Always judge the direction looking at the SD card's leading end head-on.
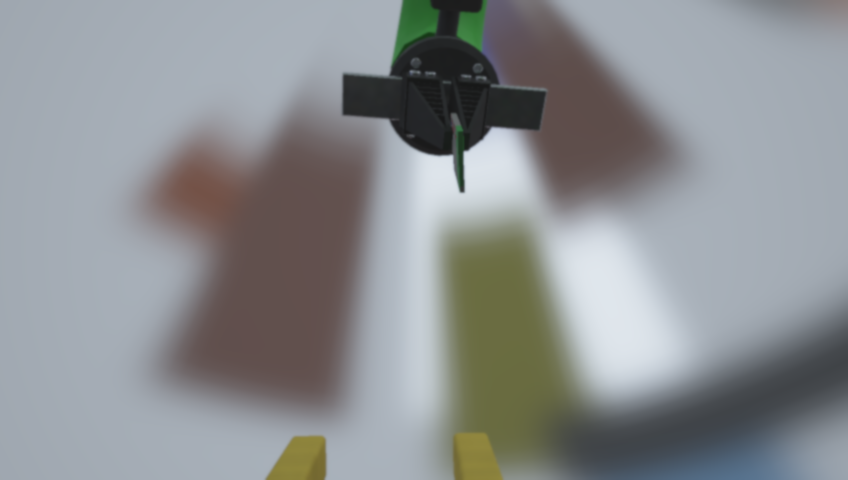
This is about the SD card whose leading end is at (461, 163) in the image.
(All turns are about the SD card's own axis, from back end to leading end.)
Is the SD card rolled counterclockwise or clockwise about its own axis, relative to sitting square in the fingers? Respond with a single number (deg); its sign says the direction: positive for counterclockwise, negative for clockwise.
9
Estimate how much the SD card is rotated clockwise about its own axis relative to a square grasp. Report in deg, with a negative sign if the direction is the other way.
-9
